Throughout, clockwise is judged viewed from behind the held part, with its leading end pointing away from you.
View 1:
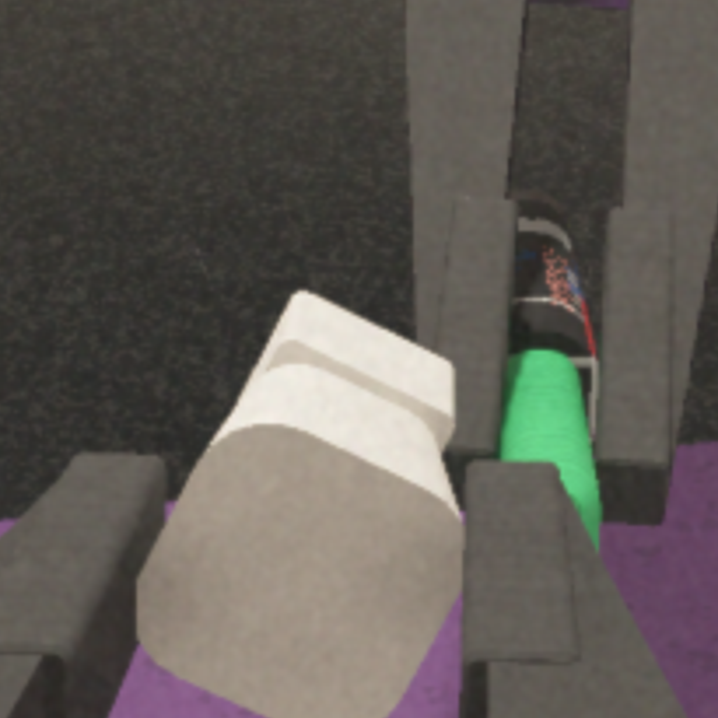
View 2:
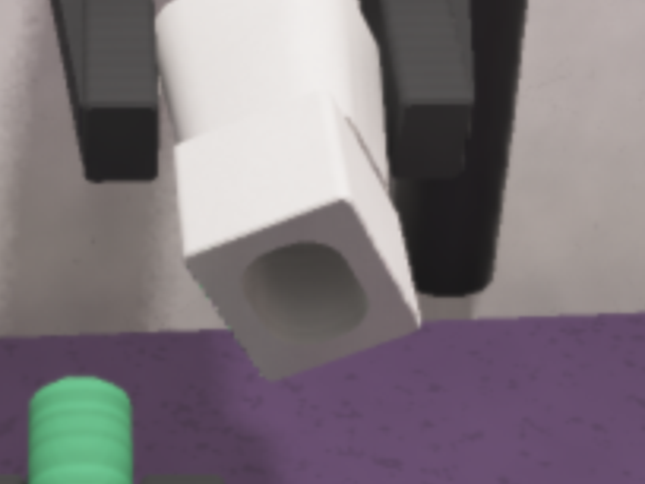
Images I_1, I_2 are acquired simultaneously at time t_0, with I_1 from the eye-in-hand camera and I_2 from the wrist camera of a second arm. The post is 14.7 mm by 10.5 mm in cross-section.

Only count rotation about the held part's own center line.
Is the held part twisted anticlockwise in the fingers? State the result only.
no
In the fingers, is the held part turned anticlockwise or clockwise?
clockwise
